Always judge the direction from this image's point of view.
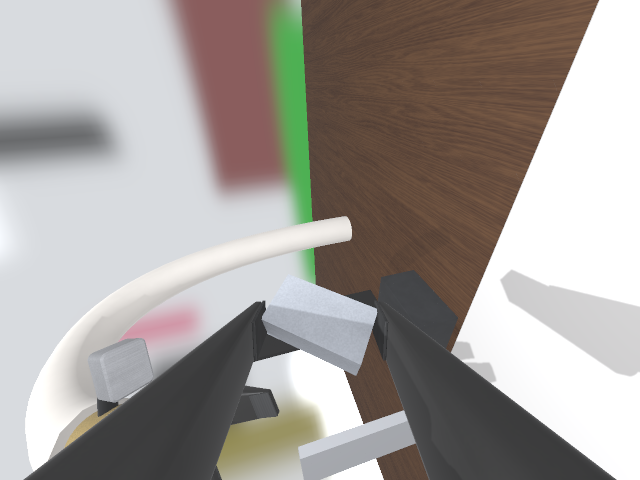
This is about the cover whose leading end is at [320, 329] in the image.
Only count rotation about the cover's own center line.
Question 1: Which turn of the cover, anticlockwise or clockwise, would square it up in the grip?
Anticlockwise

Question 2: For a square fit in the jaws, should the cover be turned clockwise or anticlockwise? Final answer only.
Anticlockwise
